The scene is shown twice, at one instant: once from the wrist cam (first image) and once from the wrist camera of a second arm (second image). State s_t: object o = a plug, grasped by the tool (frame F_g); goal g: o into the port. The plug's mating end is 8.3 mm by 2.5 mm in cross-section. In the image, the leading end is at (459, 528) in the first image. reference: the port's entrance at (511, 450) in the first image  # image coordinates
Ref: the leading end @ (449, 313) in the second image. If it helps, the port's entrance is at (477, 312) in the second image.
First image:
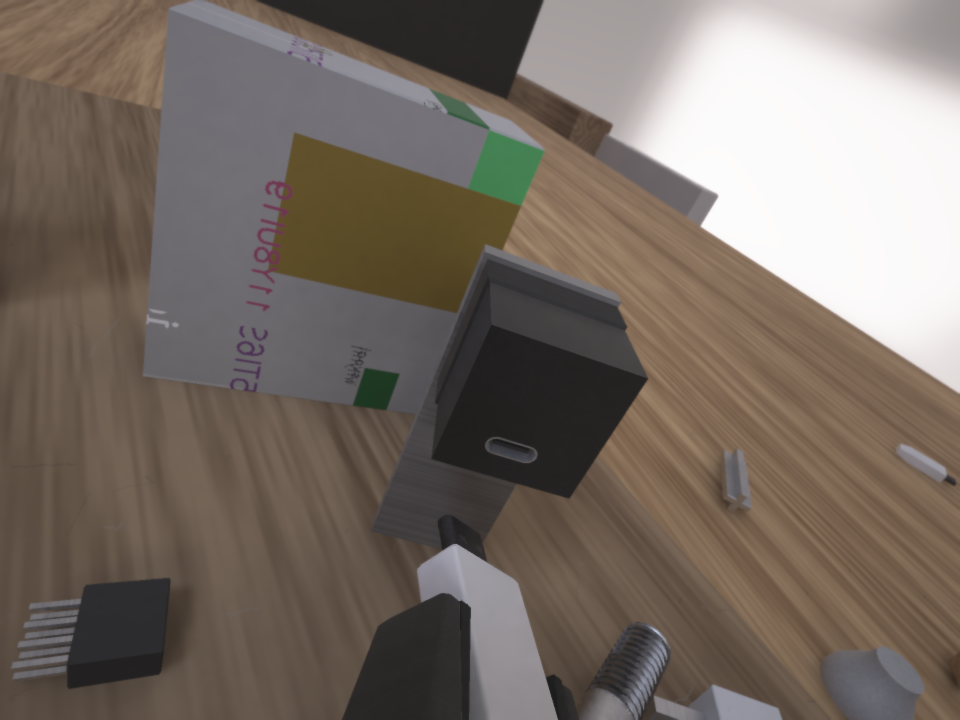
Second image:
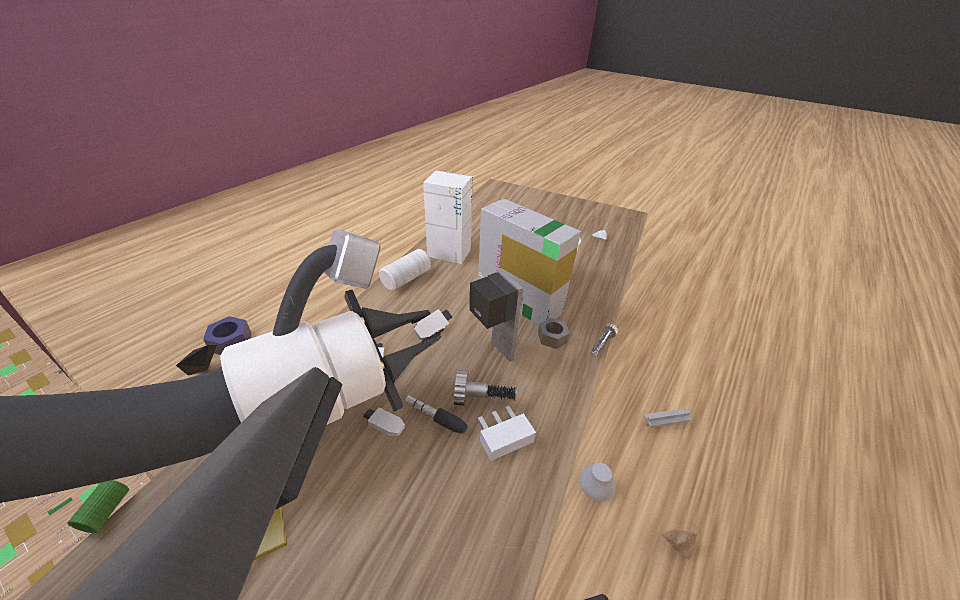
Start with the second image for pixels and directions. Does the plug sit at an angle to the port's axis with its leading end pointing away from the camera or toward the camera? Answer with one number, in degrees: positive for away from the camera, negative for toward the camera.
9
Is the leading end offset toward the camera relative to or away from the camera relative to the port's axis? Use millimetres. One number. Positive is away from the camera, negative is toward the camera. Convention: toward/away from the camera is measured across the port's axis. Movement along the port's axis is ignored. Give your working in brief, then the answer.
The second image: leading end at (449, 313), port at (477, 312)
The first image: leading end at (459, 528), port at (511, 450)
Let g be the gap along the axis, d the offset away from the second image's camera, and s the offset downward in the second image
s ≈ -7.4 mm
In the second image it looks 21.5 mm out along the axis: 0.9 g + 0.43 d + 0.01 s = 21.5
In the first image it looks -8.0 mm across the axis (right is positive): -0.94 d + 0.34 s = -8.0
Solving: g = 21.2 mm, d = 5.8 mm
So: 5.8
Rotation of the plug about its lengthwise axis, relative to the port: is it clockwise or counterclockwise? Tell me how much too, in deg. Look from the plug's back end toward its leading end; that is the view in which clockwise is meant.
Clockwise, 32°
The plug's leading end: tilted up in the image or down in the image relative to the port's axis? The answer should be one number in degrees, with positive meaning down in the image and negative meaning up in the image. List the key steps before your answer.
Leading end at (449, 313)
30 mm back along its center line: (420, 331)
If it were straight, that would be at (415, 326)
The difference has a component of 6.6 px down in the image
At about 1.3 px/mm, that's 6.6 / 1.3 = 5.1 mm
Its back end leans asin(5.1 / 30) = 10° that way, so its leading end points up in the image
So: -10
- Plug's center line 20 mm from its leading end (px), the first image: (492, 680)
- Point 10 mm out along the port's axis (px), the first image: (514, 491)
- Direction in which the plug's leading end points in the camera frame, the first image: [-0.21, -0.58, 0.79]
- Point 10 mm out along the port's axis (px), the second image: (467, 316)
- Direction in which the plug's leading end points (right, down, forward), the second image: [0.69, -0.45, 0.56]
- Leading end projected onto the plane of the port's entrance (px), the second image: (471, 304)
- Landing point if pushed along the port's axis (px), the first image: (463, 431)
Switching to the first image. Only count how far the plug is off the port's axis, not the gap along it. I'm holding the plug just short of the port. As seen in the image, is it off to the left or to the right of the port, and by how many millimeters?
To the left, 8.3 mm
